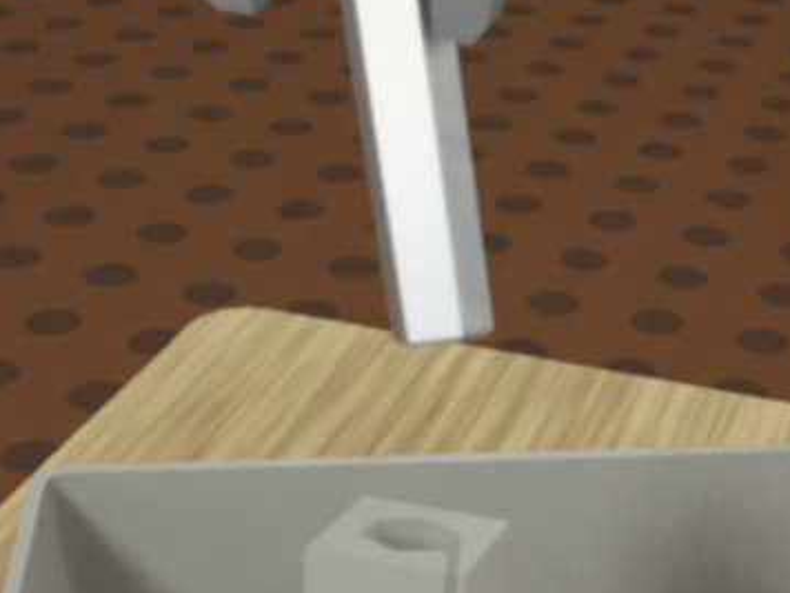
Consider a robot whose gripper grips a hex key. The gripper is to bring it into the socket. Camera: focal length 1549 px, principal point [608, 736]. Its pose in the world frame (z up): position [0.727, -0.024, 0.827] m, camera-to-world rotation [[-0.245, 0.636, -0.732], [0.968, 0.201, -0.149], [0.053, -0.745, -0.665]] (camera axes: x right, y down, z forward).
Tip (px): [443, 341]
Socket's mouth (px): [411, 534]
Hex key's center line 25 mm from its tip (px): [403, 59]
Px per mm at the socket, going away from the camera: 3.4
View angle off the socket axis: 70°
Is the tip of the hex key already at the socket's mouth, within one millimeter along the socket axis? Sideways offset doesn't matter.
No
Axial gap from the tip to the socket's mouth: 20.2 mm
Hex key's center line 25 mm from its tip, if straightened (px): [462, 58]
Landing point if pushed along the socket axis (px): [430, 539]
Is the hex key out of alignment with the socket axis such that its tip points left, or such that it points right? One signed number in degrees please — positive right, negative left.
12
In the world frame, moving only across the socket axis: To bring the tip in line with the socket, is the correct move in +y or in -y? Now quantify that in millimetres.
-y, 2.3 mm
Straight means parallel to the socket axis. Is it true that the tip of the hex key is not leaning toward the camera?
No
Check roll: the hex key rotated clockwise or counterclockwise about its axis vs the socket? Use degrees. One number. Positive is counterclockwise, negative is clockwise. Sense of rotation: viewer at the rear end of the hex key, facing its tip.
-23
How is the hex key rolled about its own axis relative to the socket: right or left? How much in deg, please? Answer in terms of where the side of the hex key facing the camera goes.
Left, 23°
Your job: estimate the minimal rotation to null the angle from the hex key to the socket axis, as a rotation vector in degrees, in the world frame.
[-14, 6, -4]
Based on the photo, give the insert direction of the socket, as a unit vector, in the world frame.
[0.26, 0.00, -0.97]
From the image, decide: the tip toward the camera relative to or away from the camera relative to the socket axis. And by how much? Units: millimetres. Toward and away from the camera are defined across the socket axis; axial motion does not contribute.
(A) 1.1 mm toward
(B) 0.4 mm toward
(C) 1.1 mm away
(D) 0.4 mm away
A
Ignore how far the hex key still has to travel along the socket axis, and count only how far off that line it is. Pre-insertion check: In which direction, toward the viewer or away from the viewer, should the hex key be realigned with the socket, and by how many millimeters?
Away from the viewer, 1.1 mm
